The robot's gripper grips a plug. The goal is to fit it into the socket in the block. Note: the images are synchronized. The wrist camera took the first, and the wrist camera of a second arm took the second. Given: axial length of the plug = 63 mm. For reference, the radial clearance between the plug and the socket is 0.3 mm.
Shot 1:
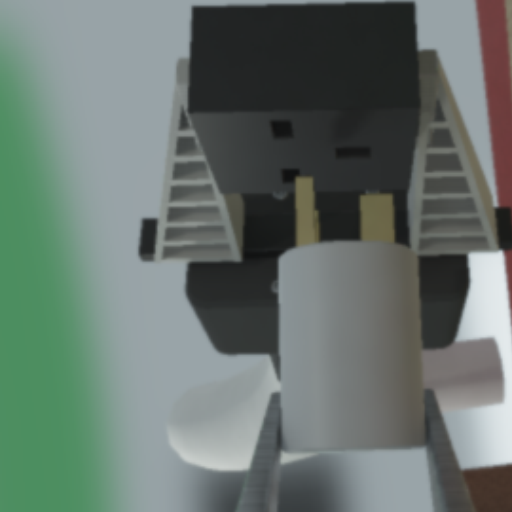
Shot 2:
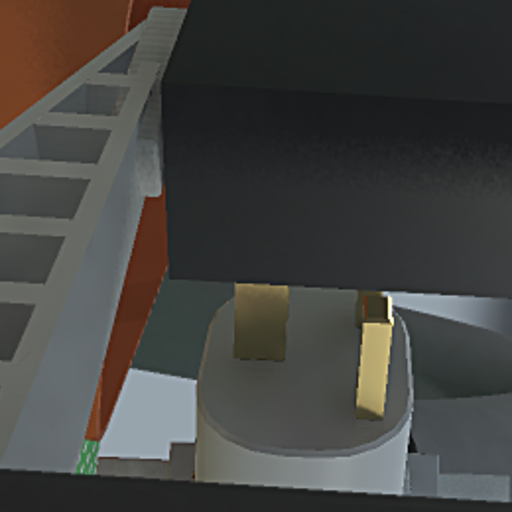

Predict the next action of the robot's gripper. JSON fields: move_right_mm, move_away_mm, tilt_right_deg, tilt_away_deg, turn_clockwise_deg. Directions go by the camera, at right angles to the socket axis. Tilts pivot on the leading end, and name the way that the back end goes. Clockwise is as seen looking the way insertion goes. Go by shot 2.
{"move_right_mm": 5.3, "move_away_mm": -0.4, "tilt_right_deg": 1, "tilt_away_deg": 7, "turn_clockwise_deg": 0}
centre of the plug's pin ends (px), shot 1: (346, 196)
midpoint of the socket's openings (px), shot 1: (324, 153)
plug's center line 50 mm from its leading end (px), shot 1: (352, 395)
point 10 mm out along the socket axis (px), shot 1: (324, 189)
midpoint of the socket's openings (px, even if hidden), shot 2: (353, 197)
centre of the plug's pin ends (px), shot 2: (314, 260)
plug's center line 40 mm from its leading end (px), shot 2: (300, 464)
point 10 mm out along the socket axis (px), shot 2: (349, 251)
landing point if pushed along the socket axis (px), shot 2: (317, 193)
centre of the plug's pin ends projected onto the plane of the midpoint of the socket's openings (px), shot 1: (345, 152)
